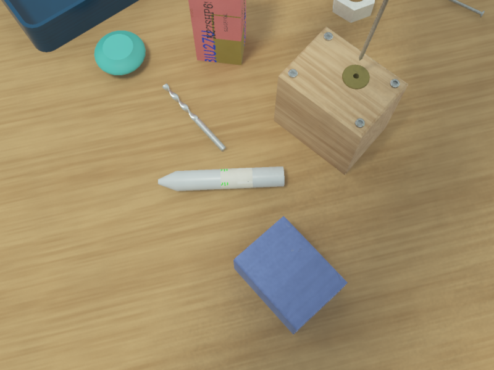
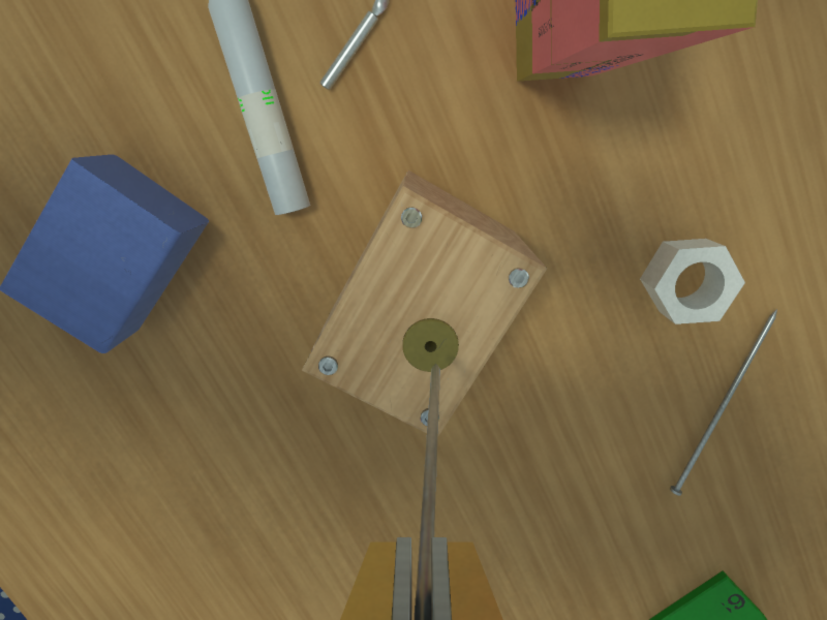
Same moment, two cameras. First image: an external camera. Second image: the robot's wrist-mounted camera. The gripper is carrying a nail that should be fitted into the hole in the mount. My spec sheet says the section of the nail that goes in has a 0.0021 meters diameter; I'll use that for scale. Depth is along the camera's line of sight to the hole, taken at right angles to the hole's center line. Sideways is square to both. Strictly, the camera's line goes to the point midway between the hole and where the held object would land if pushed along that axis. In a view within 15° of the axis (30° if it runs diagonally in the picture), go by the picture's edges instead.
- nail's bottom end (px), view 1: (359, 60)
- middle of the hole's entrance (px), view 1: (356, 76)
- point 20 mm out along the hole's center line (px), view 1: (363, 55)
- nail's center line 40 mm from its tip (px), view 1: (379, 16)
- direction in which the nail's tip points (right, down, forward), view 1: [-0.03, 0.29, 0.96]
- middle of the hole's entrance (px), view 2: (430, 346)
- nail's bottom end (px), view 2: (436, 363)
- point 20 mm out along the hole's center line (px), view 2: (431, 379)
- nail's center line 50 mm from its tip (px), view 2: (428, 505)
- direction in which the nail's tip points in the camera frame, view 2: [0.05, -0.33, 0.94]
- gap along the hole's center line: 13 mm
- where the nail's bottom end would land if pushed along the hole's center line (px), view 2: (434, 343)
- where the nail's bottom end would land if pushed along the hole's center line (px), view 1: (354, 74)
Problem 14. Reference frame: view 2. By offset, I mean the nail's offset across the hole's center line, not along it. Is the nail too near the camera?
Yes
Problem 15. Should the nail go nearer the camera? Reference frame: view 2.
No
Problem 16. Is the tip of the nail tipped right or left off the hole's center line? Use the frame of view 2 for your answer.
right
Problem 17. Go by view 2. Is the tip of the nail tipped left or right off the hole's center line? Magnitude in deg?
right, 3°
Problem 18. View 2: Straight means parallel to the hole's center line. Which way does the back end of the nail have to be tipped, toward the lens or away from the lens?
Toward the lens
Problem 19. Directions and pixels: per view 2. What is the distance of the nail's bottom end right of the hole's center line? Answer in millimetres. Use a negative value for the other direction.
+1
